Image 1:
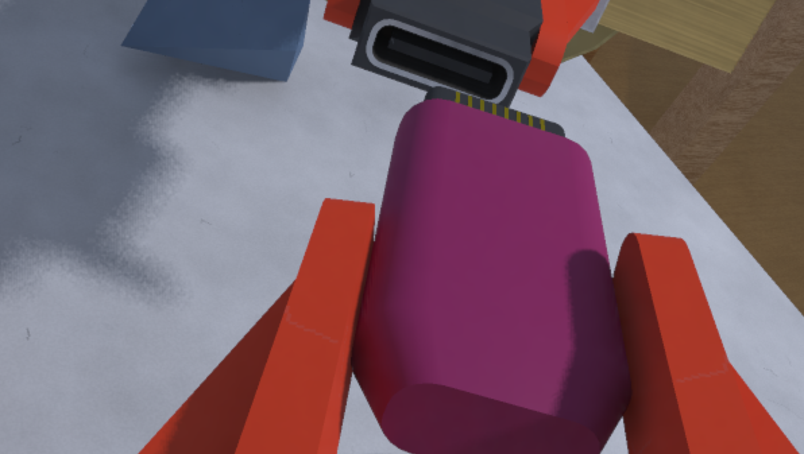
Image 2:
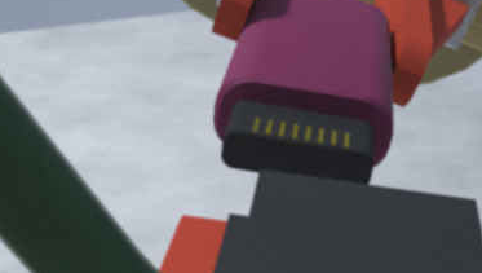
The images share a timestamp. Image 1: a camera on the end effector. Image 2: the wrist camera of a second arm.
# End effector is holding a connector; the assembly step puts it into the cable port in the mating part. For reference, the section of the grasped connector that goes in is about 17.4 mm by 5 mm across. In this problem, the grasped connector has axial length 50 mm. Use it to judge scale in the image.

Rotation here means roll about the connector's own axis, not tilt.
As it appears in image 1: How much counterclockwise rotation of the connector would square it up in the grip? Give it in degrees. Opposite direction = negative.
12
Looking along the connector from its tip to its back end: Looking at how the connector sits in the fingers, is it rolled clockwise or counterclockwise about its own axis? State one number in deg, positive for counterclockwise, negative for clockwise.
12
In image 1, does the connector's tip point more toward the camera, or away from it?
Away
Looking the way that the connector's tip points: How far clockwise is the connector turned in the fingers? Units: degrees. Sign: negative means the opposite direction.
12
